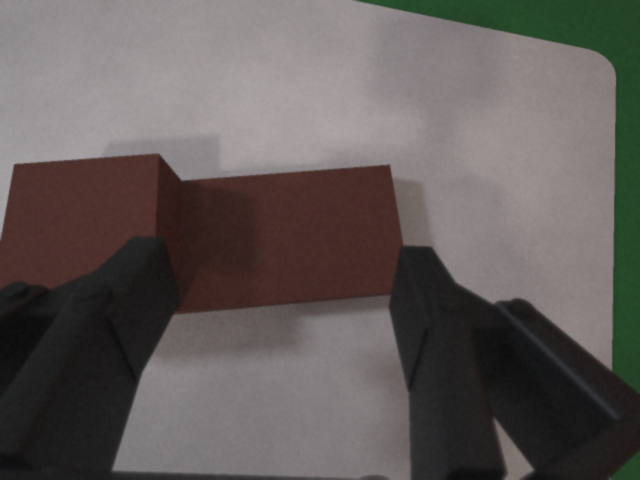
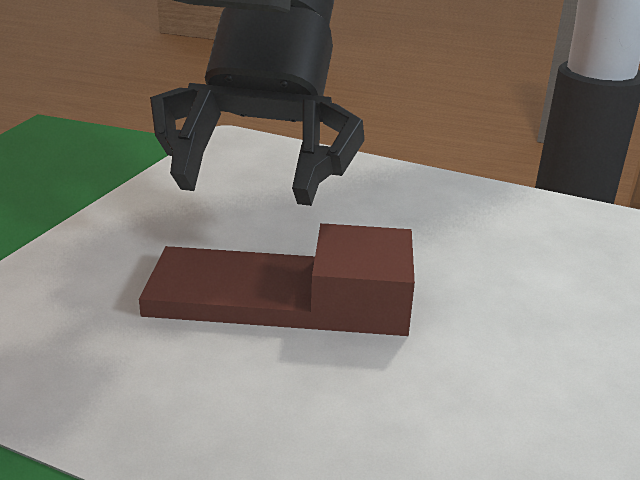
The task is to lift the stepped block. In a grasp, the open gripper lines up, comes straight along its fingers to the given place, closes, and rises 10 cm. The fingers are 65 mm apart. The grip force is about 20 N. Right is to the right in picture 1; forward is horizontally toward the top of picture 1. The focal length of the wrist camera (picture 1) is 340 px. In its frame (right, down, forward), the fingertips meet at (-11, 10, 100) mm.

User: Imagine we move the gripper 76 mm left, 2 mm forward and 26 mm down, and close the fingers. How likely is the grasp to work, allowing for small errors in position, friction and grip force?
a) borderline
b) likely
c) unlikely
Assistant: b
